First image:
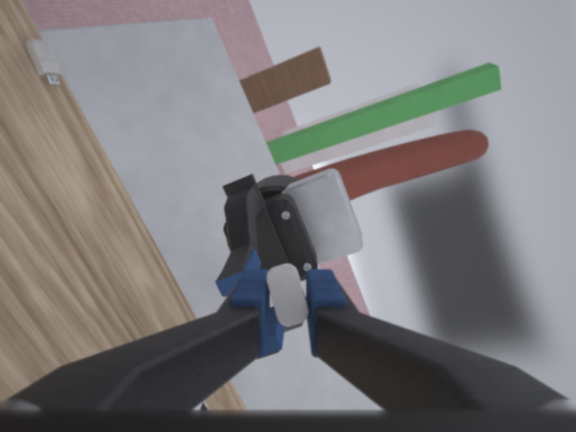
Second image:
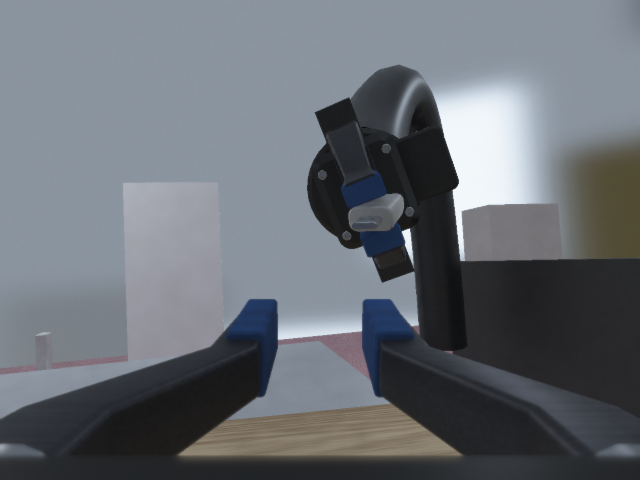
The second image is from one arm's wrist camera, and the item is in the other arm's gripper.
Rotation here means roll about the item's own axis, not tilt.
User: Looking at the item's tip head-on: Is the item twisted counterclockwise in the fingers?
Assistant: no
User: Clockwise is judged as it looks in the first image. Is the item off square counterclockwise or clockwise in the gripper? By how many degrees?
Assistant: counterclockwise, 16°
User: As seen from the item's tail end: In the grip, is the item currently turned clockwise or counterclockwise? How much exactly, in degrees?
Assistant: counterclockwise, 16°
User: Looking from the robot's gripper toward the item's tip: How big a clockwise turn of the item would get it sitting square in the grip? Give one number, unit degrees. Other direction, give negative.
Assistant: 16
